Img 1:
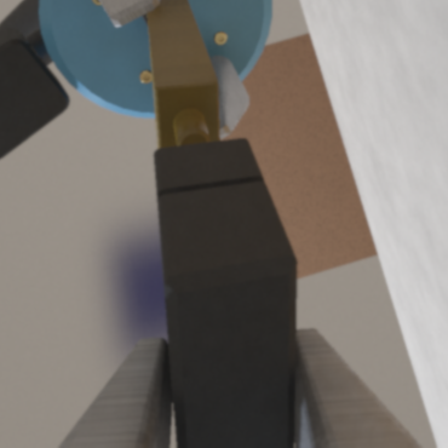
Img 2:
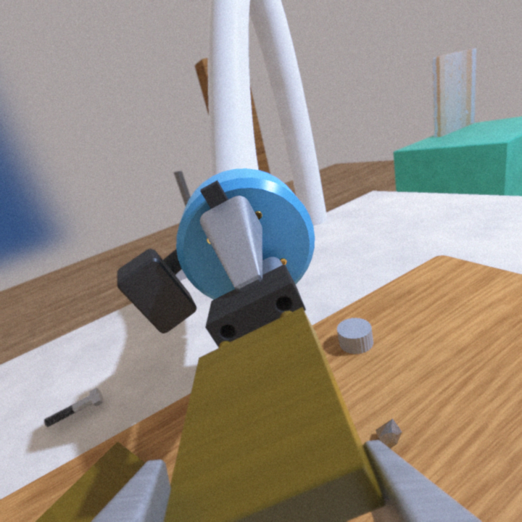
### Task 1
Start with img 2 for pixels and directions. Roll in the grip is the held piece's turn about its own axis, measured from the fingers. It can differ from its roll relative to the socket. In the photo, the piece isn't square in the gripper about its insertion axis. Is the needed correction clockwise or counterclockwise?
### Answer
Clockwise

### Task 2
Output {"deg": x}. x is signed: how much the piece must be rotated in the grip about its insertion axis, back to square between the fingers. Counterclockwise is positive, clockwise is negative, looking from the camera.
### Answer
{"deg": -24}

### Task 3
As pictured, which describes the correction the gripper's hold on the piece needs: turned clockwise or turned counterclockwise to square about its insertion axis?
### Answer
It needs to be turned clockwise.
